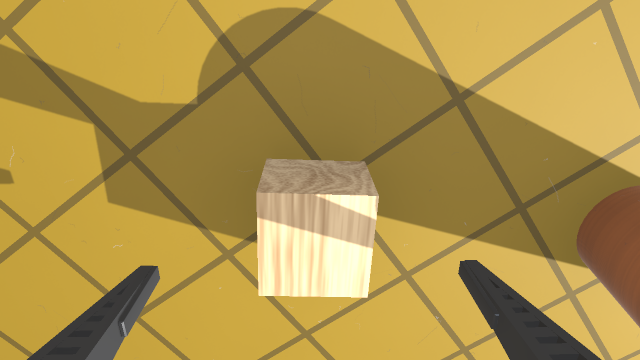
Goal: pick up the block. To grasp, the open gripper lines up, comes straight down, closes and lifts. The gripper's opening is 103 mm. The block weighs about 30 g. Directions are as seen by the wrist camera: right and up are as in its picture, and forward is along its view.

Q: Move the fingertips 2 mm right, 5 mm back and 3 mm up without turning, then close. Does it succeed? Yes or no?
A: No

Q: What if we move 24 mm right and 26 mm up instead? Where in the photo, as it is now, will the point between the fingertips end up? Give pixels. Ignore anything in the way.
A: (381, 193)

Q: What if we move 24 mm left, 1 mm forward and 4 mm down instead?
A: (241, 280)
